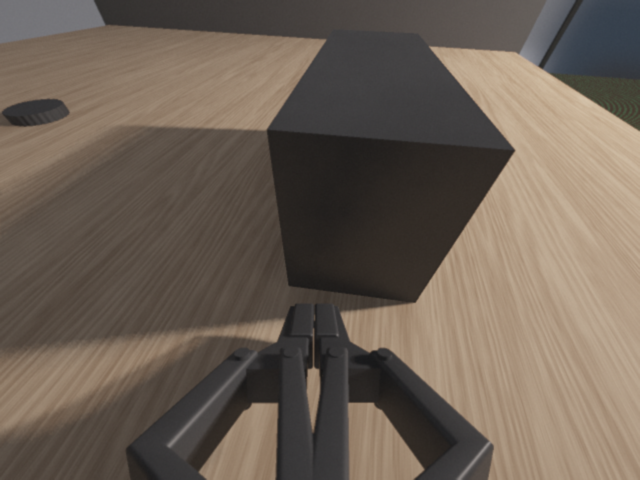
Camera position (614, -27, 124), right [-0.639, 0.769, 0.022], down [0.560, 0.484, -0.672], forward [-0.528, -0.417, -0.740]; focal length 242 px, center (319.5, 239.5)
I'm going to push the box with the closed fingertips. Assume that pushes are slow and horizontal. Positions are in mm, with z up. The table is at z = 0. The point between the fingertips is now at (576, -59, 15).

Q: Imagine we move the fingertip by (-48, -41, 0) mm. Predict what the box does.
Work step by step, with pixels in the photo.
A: The push goes from (314, 317) to (313, 224).
In the photo, it goes mostly up.
The center of mass is at (365, 135). Projected to the push's height, it's at (359, 172).
The push's line passes left of the center of mass.
Pushing up, left of the center of mass, turns it clockwise.
Answer: It slides, and turns clockwise by about 5° (seen from above).

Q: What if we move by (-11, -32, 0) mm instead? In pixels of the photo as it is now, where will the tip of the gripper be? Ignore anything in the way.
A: (283, 267)

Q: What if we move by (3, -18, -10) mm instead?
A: (284, 309)
